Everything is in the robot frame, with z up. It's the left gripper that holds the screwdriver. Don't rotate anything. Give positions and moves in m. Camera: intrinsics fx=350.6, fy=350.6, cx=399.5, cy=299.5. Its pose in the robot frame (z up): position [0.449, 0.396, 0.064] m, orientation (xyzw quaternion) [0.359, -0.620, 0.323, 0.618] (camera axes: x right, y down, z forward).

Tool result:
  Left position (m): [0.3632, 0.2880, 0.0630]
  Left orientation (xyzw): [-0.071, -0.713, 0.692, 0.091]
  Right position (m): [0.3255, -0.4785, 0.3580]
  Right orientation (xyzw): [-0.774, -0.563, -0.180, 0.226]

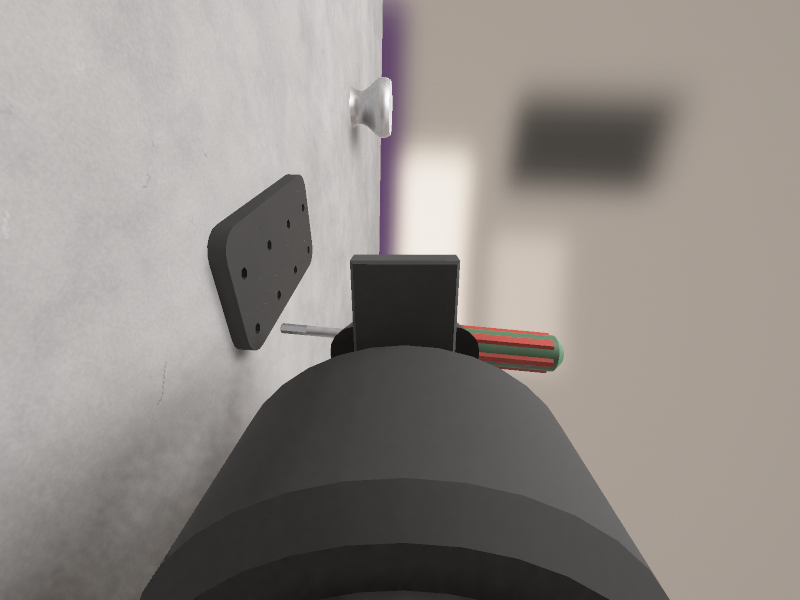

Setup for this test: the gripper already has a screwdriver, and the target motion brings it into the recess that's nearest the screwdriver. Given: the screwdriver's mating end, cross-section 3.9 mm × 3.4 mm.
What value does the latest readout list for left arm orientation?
[-0.071, -0.713, 0.692, 0.091]
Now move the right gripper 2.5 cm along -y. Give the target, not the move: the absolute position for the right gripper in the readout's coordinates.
[0.3255, -0.5035, 0.3580]
